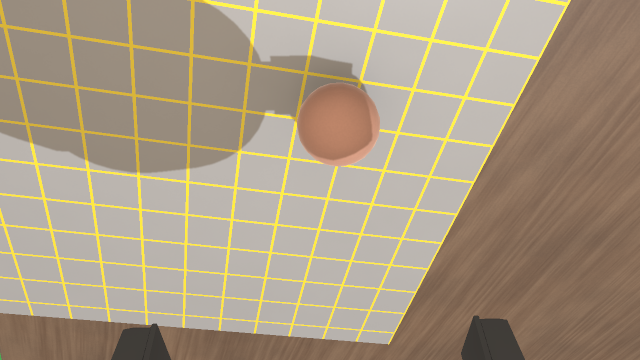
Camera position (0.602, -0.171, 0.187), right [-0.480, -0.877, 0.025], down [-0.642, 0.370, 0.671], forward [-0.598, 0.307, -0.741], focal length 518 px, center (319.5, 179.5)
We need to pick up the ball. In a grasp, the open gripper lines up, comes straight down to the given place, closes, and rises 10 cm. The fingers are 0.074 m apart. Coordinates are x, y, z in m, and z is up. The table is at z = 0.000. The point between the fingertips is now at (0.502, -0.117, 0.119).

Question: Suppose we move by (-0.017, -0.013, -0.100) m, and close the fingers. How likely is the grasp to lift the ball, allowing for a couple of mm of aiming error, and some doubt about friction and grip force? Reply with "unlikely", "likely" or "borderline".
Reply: likely

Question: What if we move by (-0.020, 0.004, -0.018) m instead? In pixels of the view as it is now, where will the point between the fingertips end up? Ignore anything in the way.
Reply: (334, 318)

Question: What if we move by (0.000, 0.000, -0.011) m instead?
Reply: (315, 300)

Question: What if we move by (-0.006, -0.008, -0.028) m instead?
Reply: (347, 252)

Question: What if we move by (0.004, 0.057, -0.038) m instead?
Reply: (155, 277)

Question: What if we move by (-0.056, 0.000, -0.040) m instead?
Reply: (388, 310)
